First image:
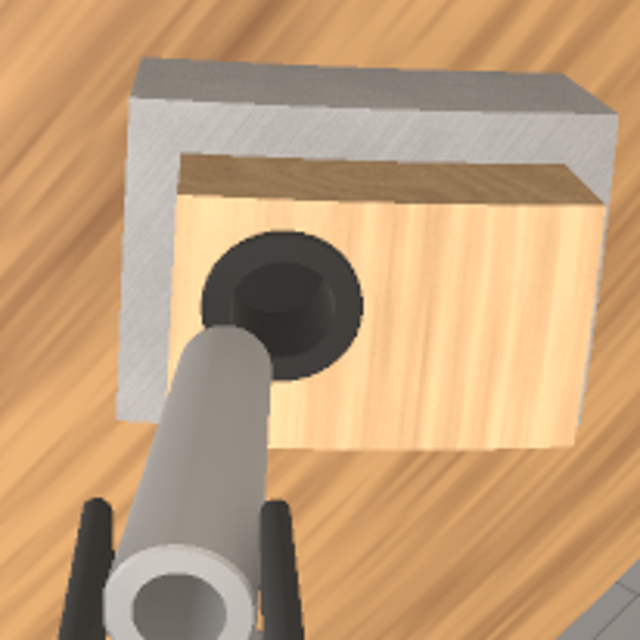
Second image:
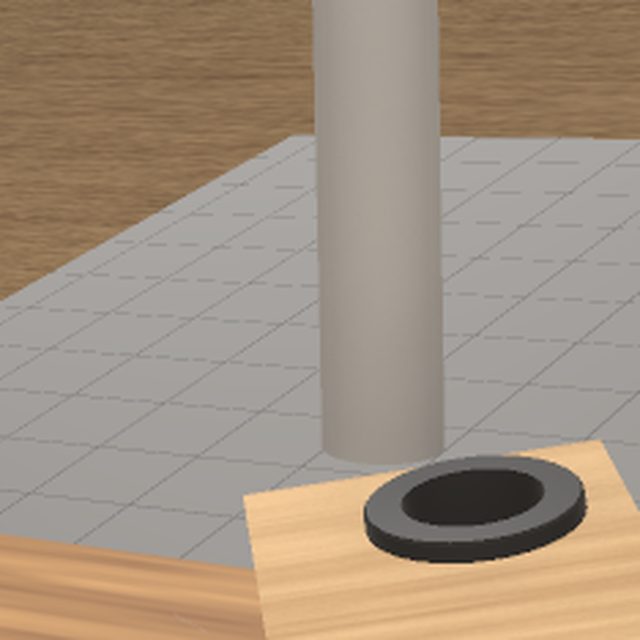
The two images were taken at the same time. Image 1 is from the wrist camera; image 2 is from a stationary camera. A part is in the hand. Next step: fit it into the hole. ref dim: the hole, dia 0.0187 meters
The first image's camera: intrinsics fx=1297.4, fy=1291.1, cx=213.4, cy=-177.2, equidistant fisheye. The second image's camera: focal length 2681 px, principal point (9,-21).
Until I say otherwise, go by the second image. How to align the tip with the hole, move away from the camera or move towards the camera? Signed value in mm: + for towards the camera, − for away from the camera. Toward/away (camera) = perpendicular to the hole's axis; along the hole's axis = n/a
9
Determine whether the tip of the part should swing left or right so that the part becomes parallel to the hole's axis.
Right
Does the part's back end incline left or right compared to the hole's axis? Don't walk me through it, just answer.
Right
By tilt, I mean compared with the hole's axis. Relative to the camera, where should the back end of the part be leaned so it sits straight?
Toward the camera
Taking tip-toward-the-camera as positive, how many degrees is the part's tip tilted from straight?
4 degrees
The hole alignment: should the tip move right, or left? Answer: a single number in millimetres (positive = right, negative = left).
10
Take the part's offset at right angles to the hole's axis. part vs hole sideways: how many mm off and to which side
10 mm, left
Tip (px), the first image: (224,369)
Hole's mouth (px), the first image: (282,310)
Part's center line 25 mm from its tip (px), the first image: (216,412)
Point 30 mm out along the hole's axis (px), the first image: (292,380)
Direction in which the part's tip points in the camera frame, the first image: [0.06, 0.14, 0.99]
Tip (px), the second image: (383,446)
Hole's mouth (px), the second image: (472,497)
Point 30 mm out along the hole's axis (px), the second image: (439,277)
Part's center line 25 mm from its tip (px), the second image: (379,262)
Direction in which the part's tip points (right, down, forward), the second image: [0.03, 0.99, 0.12]
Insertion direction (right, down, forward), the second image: [0.17, 0.97, 0.18]
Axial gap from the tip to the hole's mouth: 5 mm
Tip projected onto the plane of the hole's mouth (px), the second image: (388,481)
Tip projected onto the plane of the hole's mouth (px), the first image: (224,358)
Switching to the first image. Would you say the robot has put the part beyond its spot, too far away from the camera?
Yes
